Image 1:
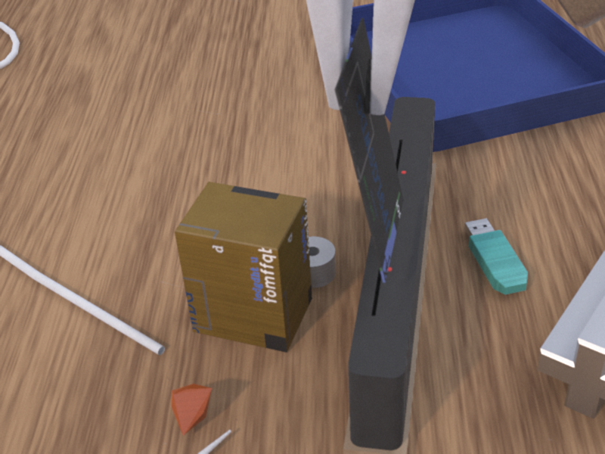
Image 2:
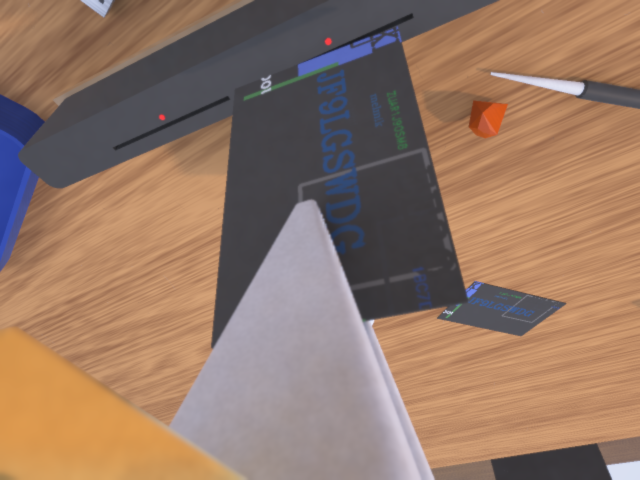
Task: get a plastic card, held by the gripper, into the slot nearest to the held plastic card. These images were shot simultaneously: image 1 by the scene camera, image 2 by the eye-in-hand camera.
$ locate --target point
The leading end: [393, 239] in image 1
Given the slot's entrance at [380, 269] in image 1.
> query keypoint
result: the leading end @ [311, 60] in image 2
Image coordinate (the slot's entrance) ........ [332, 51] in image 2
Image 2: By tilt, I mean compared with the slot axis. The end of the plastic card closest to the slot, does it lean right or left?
It leans left.

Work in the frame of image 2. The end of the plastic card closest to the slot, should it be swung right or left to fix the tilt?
It should be swung right.

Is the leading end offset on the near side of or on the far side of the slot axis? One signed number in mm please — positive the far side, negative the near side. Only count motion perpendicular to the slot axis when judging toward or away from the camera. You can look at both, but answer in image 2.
-2.4

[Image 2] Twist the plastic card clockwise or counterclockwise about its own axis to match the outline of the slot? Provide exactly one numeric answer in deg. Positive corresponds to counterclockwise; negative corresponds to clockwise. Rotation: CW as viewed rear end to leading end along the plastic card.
+2

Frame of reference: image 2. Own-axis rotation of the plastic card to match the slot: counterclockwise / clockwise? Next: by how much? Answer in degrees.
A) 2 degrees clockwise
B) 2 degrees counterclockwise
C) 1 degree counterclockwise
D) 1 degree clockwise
B

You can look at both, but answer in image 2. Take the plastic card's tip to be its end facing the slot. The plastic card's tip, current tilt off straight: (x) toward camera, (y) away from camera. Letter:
x
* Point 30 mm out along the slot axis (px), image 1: [381, 212]
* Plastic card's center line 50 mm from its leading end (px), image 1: [369, 136]
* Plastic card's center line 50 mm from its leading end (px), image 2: [319, 186]
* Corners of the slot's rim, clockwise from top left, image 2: [261, 80], [410, 13], [411, 18], [263, 84]
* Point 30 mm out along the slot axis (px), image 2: [334, 95]
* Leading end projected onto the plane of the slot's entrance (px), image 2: [312, 44]
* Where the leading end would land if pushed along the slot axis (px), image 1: [393, 261]

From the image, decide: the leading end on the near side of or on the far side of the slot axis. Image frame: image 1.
Far side

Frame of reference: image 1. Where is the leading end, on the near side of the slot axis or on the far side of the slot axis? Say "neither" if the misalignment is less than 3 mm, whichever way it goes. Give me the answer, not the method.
Far side
